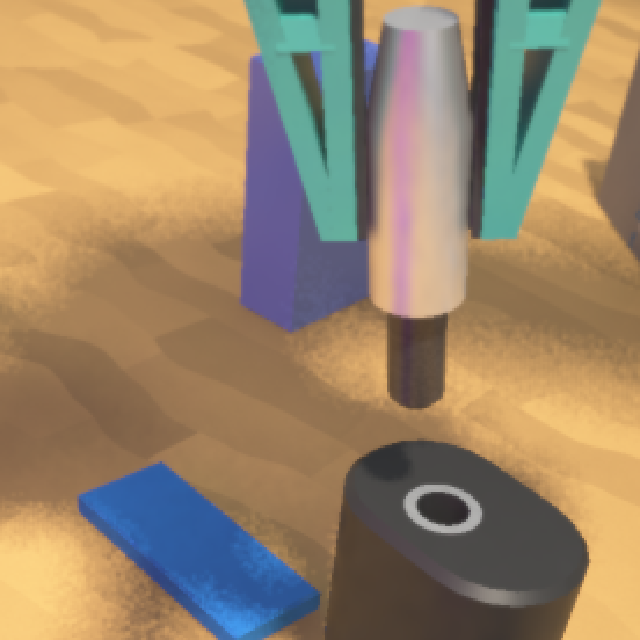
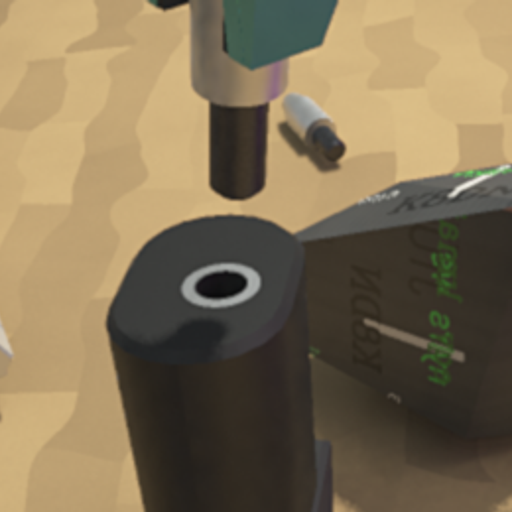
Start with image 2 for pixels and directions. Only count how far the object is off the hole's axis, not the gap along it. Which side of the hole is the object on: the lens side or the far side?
the lens side
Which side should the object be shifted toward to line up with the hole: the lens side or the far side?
the far side
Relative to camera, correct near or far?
Far
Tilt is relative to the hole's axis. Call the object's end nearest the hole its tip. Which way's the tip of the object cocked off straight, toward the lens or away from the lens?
Away
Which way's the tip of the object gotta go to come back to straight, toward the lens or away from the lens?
Toward
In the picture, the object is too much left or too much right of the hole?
Too much right
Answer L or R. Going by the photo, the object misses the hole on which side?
R
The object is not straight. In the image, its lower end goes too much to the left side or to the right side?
left
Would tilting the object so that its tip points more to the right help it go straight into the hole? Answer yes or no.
yes
